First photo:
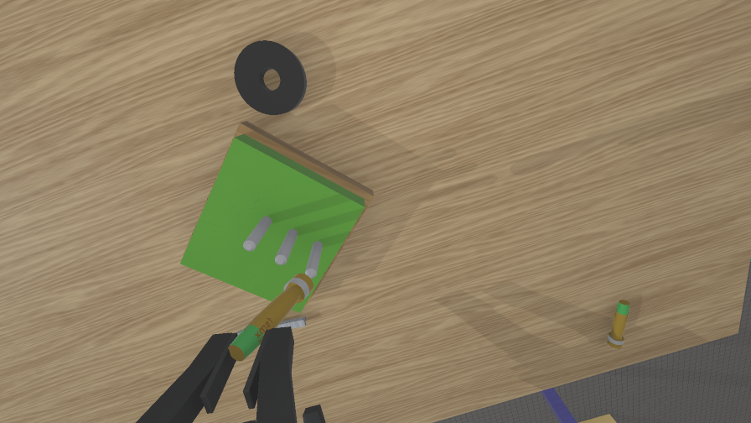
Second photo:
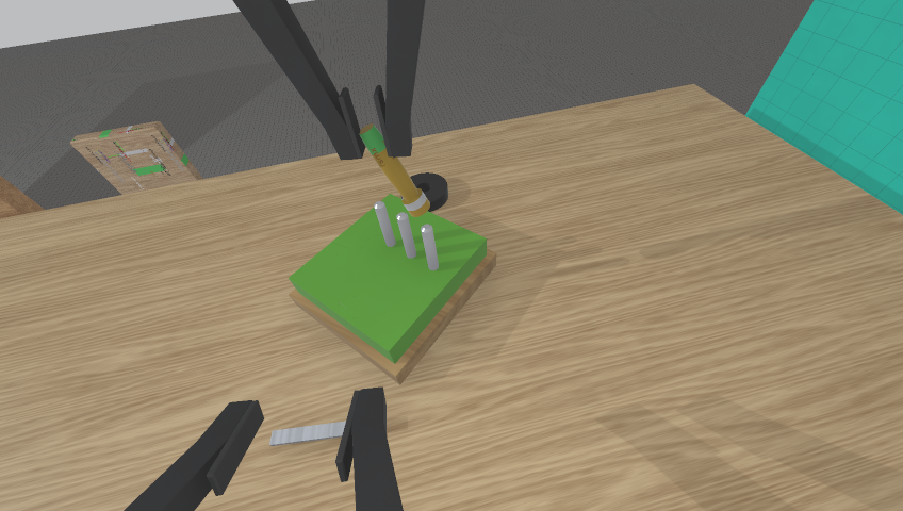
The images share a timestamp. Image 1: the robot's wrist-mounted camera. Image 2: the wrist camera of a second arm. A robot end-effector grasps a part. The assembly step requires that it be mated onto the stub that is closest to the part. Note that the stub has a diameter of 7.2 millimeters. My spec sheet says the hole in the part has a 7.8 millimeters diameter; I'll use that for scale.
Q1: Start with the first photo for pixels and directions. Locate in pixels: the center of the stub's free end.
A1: (310, 274)
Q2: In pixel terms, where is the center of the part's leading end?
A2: (303, 283)
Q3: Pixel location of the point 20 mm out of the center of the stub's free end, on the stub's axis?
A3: (305, 295)
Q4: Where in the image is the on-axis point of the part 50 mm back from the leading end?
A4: (243, 346)
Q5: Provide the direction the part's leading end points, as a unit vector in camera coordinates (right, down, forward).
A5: [0.30, -0.32, 0.90]
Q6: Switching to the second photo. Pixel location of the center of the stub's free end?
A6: (426, 226)
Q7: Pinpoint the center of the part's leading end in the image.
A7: (420, 209)
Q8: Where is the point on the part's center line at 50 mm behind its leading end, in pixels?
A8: (370, 136)
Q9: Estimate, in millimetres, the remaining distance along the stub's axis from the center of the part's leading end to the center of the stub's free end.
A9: 12 mm
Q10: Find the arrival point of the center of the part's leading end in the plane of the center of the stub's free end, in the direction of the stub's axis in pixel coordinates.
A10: (423, 223)
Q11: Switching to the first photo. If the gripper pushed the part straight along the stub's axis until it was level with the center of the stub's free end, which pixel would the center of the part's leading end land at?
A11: (306, 271)
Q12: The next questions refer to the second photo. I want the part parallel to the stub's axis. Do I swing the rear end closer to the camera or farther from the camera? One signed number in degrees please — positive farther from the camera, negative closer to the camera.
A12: -7.3
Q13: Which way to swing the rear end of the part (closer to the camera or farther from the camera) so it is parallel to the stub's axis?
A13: Closer
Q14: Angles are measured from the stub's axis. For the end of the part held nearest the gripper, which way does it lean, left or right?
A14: left
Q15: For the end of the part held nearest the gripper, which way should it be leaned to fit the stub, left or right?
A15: right
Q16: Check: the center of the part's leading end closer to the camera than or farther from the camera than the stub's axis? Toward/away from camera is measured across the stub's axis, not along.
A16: Farther
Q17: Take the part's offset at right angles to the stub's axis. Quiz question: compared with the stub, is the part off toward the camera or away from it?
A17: Away from it
